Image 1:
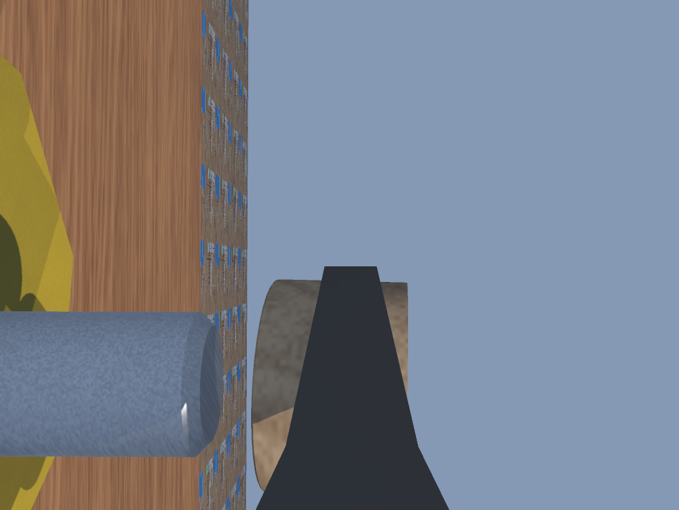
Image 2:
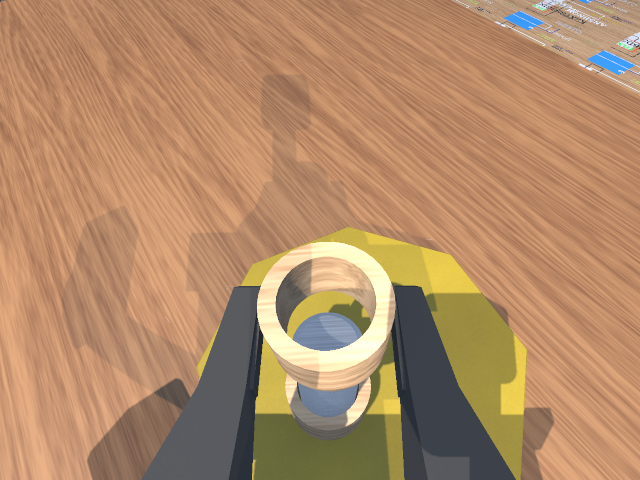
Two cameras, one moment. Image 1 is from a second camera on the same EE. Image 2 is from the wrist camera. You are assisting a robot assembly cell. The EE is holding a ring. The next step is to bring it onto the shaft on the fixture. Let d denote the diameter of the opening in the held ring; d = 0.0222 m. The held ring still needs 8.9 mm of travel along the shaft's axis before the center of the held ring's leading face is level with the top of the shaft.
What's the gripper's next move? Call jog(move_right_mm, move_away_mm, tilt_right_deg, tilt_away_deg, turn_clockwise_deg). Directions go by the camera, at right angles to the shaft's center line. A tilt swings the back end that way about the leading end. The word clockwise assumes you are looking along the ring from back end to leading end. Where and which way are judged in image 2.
jog(-0.4, -0.2, 3, 4, 0)

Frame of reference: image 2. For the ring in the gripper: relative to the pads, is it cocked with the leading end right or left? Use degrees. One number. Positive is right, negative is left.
2.8
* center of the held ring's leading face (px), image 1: [273, 382]
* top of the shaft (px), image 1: [212, 382]
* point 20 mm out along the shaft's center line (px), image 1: [349, 383]
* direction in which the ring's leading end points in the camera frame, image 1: [-1.00, -0.02, 0.08]
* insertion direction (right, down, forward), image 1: [-1.00, 0.00, 0.01]
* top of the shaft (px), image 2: [328, 343]
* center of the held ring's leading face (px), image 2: [329, 330]
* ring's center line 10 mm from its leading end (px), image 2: [327, 315]
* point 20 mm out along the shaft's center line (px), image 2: [328, 312]
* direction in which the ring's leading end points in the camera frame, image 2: [0.06, 0.54, 0.84]
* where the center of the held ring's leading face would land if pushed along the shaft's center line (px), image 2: [329, 342]
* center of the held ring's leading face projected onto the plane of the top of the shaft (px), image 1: [213, 382]
